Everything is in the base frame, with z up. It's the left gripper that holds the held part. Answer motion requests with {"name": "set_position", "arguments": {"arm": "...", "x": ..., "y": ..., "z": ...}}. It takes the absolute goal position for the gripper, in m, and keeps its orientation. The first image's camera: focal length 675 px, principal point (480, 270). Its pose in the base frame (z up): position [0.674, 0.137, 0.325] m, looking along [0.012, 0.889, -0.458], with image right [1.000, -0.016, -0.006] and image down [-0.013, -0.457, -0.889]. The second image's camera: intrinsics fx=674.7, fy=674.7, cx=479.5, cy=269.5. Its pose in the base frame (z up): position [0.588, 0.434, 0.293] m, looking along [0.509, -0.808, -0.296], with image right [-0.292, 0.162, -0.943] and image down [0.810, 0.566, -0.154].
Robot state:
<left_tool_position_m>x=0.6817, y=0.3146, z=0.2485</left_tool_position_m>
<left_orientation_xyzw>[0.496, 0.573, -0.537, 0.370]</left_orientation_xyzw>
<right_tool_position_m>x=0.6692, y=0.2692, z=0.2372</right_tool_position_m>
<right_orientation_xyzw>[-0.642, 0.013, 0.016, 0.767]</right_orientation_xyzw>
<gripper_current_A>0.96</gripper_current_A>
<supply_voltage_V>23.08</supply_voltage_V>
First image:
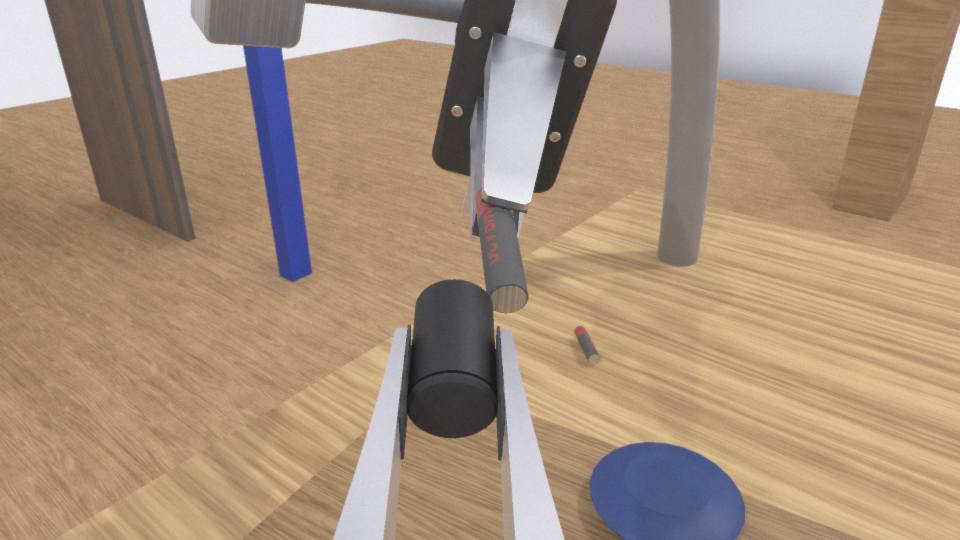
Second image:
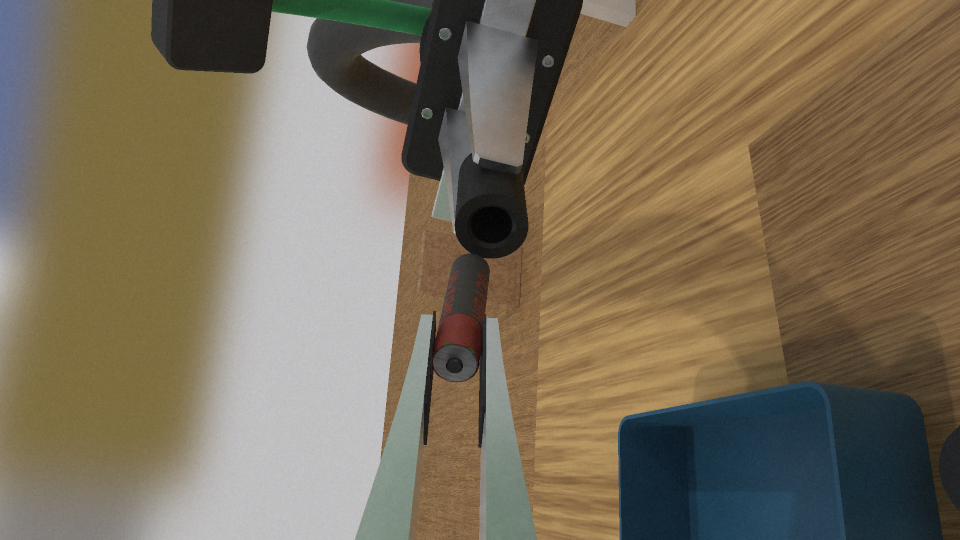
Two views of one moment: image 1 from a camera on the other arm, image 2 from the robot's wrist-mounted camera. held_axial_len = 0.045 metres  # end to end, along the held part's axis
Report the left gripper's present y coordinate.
0.3146 m

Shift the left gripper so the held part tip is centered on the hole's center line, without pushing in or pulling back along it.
{"name": "set_position", "arguments": {"arm": "left", "x": 0.6681, "y": 0.3149, "z": 0.2468}}

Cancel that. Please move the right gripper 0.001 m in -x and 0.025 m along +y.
{"name": "set_position", "arguments": {"arm": "right", "x": 0.6682, "y": 0.2942, "z": 0.2372}}
